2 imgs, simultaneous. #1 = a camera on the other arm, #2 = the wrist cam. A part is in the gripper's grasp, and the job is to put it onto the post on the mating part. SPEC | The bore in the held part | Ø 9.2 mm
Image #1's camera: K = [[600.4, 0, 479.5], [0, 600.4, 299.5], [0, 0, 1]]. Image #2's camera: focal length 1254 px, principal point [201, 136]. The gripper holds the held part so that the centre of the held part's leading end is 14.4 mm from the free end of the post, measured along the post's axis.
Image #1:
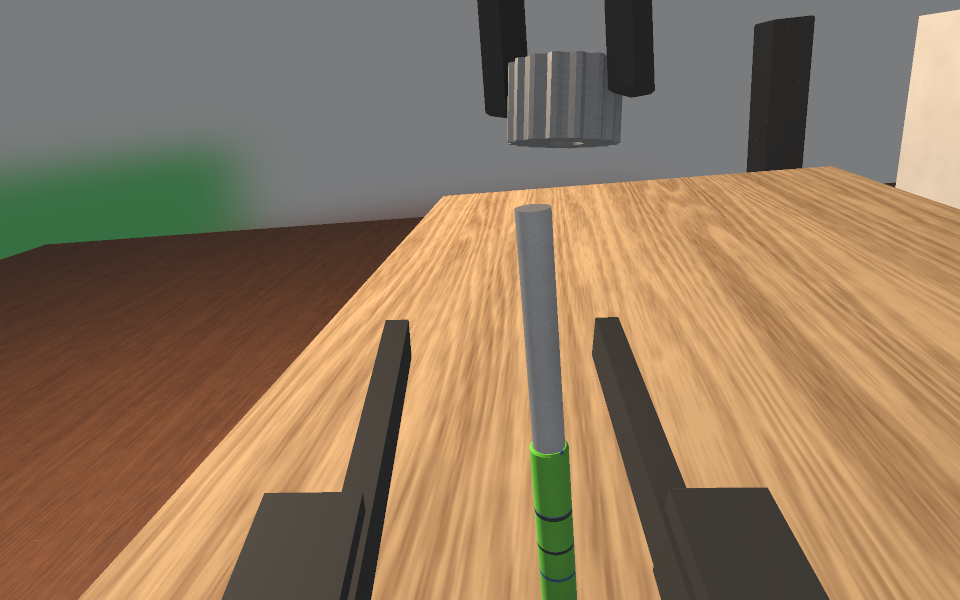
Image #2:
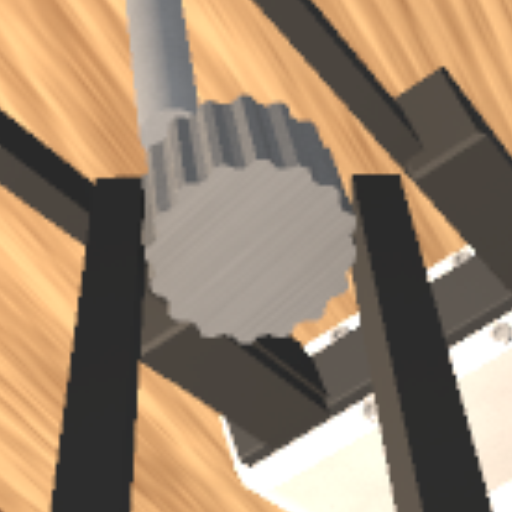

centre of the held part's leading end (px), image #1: [562, 143]
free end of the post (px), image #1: [532, 207]
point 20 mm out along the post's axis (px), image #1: [526, 120]
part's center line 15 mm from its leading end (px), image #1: [565, 74]
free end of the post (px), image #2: [171, 134]
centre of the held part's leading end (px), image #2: [237, 184]
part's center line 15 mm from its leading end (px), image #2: [251, 245]
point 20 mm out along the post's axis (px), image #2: [184, 233]
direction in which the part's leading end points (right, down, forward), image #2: [-0.08, -0.45, 0.89]
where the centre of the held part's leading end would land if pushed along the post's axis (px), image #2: [224, 115]
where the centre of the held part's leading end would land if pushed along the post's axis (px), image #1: [565, 206]
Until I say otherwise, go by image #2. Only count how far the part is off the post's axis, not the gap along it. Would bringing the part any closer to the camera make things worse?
Yes
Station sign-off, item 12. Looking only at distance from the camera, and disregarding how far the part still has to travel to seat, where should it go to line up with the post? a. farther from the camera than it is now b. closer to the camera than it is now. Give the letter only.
a
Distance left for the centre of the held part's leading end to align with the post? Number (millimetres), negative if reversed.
7.7
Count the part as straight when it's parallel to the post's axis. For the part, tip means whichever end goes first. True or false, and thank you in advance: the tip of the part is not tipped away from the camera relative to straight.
False
